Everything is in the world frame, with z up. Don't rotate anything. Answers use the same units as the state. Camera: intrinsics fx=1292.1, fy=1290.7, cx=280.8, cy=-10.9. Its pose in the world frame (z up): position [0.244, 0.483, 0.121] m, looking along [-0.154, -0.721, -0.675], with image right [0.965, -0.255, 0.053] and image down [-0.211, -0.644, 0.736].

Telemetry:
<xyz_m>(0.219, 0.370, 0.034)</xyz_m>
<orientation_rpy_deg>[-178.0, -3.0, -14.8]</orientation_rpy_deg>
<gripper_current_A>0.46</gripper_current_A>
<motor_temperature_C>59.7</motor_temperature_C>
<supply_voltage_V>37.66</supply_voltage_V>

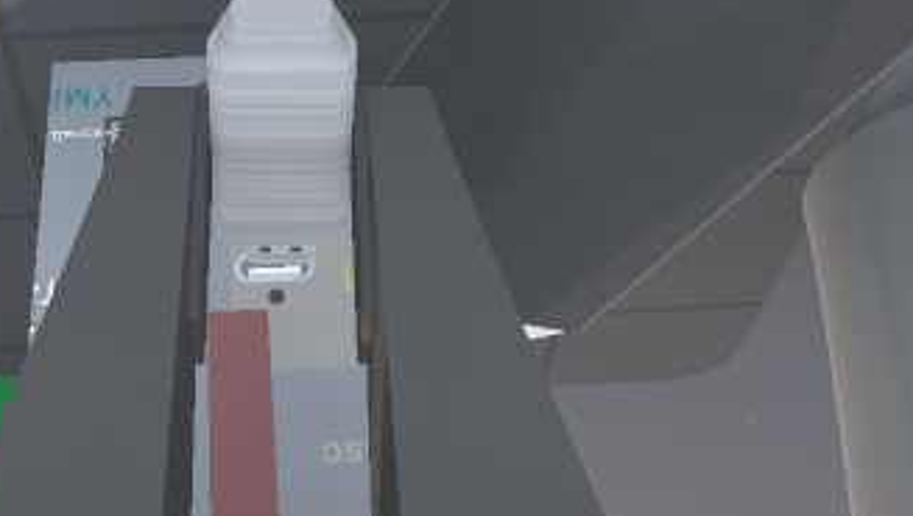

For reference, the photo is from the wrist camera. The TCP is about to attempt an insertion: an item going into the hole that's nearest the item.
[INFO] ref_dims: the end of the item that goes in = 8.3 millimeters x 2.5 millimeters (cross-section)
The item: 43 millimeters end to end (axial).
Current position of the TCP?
(0.219, 0.370, 0.034)
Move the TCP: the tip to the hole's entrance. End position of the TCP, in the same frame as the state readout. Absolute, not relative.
(0.217, 0.364, 0.031)
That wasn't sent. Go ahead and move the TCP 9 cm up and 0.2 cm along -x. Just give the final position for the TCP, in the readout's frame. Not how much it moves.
(0.217, 0.370, 0.124)
